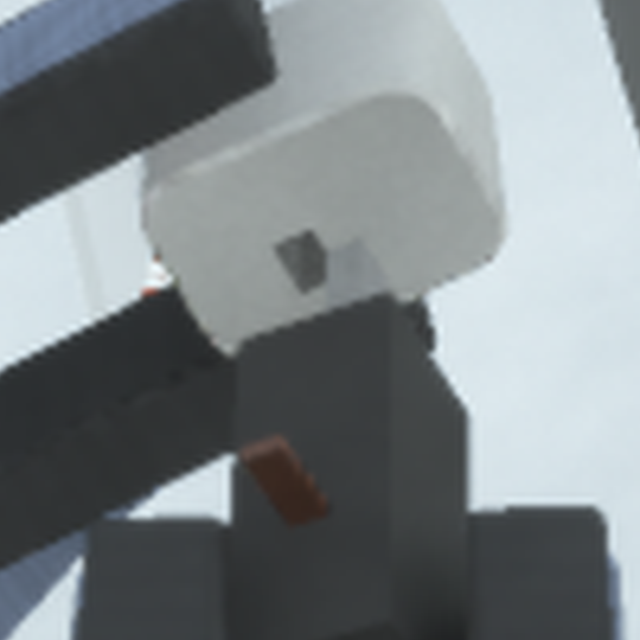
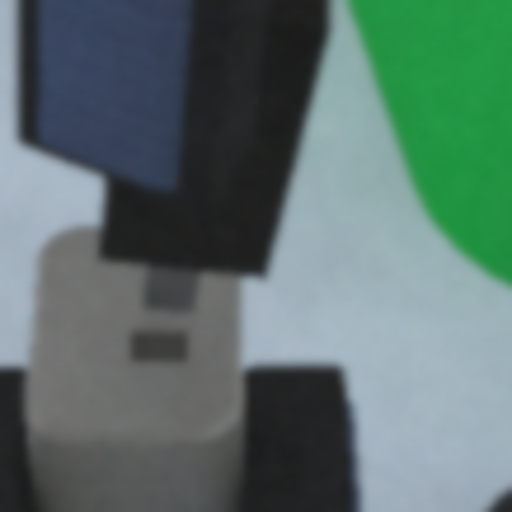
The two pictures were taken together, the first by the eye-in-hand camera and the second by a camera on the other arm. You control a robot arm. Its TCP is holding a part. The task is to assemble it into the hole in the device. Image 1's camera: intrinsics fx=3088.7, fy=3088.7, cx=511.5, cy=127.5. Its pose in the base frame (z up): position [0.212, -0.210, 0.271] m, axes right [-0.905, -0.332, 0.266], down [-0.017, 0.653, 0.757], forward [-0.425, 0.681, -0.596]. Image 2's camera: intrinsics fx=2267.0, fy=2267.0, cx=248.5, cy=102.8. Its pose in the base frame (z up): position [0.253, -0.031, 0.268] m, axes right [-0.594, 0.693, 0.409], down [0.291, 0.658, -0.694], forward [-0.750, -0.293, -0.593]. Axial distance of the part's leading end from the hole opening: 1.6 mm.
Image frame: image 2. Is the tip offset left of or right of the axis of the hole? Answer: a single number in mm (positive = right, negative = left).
+0.8
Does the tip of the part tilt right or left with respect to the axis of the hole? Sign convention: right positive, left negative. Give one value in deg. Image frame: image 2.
-8
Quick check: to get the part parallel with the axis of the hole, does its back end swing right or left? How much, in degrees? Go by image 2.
left, 8°
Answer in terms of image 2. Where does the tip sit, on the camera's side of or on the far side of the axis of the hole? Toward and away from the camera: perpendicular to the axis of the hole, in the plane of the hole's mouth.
far side
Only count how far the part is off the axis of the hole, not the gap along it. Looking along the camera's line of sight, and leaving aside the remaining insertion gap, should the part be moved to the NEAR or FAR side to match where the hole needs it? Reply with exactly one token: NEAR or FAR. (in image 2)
NEAR
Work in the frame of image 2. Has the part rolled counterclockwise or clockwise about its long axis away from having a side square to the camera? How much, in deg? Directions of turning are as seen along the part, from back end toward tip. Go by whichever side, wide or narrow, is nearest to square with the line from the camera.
Unclear from this view: probably between 16° clockwise and 13° counterclockwise. A closer look or another angle would help.
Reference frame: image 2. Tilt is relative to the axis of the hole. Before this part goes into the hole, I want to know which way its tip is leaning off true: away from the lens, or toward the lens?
Away from the lens
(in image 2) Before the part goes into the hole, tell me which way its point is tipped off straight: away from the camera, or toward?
Away
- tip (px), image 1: (357, 263)
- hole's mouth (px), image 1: (306, 262)
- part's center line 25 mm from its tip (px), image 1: (352, 572)
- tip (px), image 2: (167, 297)
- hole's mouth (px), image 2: (158, 346)
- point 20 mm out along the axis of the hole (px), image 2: (149, 139)
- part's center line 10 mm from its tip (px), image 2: (185, 210)
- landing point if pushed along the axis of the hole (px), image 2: (168, 312)
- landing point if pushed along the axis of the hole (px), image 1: (356, 249)
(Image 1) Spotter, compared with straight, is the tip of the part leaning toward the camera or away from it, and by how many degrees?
Toward the camera, 11°
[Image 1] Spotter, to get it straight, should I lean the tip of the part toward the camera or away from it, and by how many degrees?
Away from the camera, 11°
